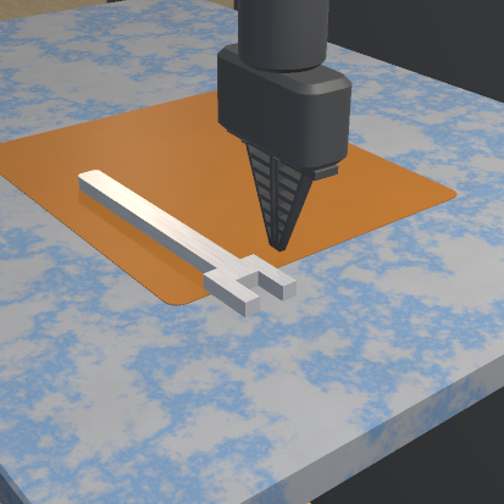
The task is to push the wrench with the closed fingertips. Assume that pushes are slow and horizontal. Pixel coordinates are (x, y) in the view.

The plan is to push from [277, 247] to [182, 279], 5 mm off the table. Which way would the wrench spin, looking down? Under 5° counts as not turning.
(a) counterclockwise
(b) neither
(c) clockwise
c

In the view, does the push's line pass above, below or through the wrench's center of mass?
Below it

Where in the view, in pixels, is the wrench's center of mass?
[176, 237]
